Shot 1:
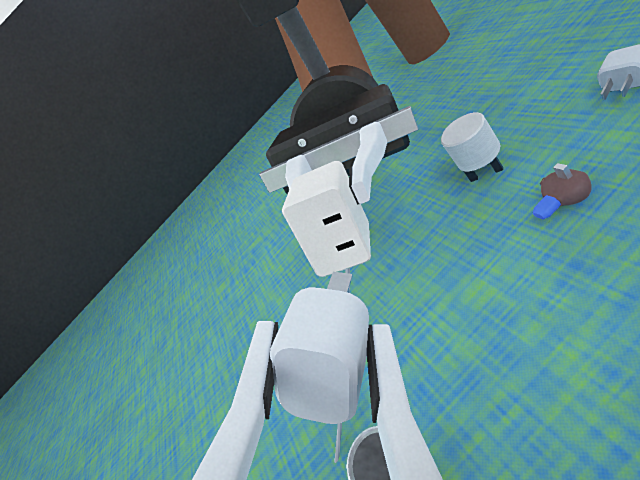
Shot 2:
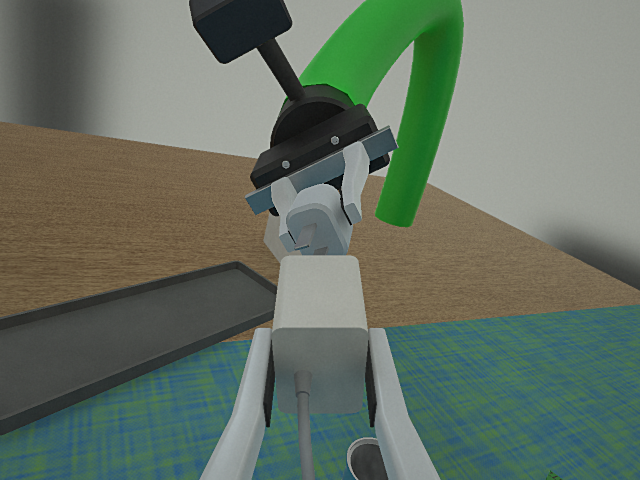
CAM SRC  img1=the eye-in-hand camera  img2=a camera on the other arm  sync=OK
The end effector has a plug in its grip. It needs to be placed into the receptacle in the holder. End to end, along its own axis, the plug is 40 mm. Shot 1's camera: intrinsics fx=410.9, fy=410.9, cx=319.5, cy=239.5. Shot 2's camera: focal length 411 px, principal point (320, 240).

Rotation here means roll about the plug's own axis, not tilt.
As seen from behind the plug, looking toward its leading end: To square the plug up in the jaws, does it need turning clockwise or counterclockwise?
Clockwise
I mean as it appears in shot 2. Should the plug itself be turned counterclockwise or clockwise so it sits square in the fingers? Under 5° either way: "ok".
ok
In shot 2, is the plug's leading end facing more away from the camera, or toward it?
Toward
